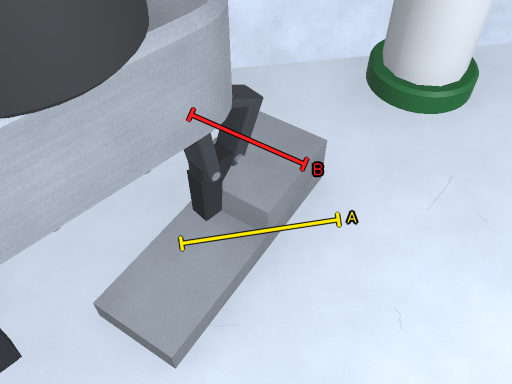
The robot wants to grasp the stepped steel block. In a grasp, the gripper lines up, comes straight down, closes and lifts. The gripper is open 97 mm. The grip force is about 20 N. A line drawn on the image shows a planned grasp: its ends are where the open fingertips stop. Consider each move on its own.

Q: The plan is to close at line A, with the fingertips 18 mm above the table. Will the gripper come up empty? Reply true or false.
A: true

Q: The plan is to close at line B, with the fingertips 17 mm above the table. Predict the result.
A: A finger hits the stepped steel block on the way in.

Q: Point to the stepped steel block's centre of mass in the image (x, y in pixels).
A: [237, 206]
